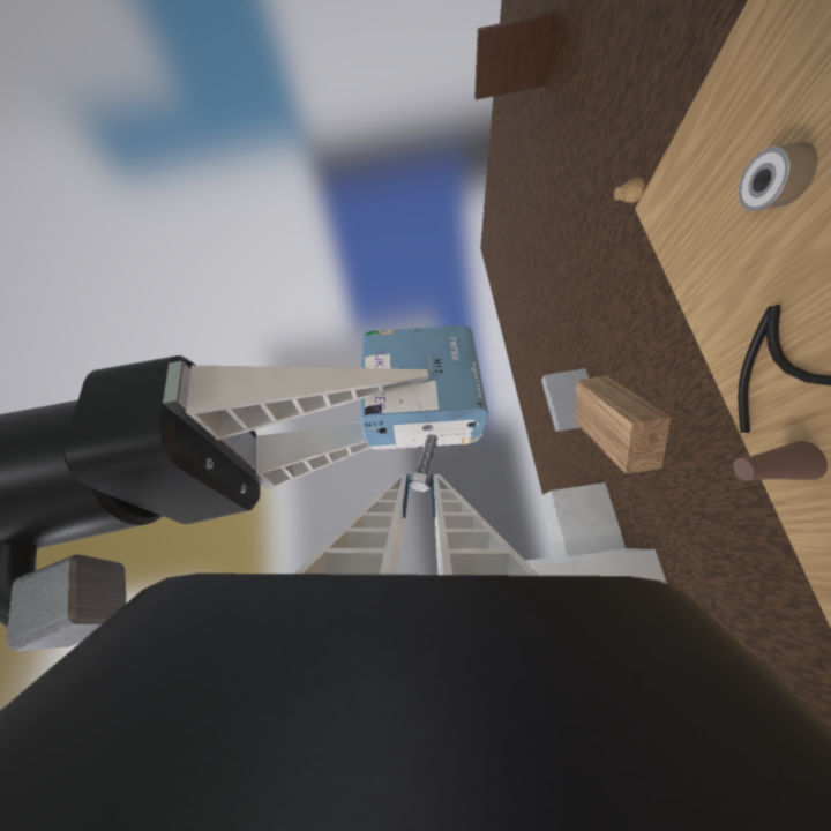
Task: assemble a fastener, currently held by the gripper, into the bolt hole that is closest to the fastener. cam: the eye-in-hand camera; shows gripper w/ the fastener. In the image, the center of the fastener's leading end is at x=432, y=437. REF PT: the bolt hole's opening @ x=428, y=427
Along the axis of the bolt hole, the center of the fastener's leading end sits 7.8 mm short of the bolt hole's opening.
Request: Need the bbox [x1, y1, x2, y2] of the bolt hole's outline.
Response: [422, 424, 434, 430]
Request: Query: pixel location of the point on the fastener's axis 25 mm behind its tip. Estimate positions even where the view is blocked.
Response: x=420, y=481
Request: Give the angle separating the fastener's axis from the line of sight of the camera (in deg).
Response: 56.0°
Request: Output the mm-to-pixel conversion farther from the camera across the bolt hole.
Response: 0.9
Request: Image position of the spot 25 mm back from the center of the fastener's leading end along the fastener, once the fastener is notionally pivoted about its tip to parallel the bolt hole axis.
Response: x=437, y=485
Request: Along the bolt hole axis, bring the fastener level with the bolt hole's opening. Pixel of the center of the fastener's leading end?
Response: x=430, y=423
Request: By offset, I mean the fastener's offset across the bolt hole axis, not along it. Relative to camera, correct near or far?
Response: Far
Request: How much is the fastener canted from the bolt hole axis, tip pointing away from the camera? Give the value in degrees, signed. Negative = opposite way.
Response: 8.9
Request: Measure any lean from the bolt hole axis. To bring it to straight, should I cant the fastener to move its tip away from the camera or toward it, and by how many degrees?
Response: Tip toward the camera, 8.9°
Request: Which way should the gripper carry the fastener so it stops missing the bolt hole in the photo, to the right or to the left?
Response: It should carry it to the left.
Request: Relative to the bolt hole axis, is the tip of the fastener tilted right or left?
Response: right
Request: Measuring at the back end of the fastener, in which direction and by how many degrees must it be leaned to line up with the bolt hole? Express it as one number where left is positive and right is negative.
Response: -17.4°
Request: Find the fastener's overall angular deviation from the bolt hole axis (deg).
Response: 19.5°
